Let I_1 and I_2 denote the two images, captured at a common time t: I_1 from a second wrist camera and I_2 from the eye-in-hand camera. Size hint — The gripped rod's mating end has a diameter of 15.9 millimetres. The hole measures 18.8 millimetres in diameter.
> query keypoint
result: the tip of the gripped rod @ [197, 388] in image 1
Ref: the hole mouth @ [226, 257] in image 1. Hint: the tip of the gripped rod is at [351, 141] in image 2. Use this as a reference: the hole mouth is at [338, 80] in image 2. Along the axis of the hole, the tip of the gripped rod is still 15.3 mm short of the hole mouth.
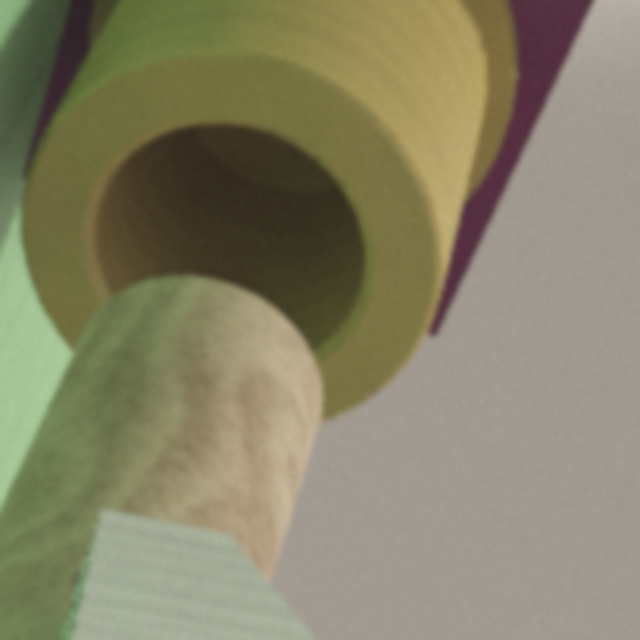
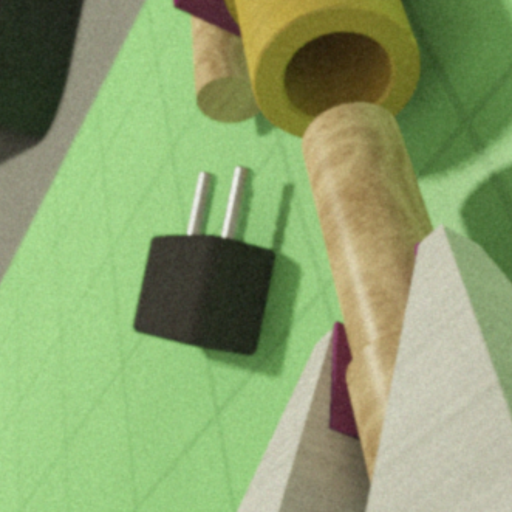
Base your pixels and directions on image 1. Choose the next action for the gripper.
Shift the gripped rod 1 mm to the left. Then guide it straight in.
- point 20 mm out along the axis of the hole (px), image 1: [162, 421]
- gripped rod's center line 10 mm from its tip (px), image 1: [161, 481]
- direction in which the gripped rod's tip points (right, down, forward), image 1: [0.23, -0.66, 0.71]
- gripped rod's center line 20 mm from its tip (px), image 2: [379, 237]
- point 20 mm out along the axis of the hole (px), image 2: [363, 165]
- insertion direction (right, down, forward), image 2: [-0.24, -0.81, 0.53]
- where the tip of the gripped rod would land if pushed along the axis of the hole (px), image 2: [333, 77]
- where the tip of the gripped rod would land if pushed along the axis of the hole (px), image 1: [243, 264]
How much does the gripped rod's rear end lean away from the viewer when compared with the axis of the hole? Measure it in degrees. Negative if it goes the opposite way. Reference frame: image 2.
-0.1
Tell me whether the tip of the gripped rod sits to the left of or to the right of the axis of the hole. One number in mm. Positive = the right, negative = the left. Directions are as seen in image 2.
-1
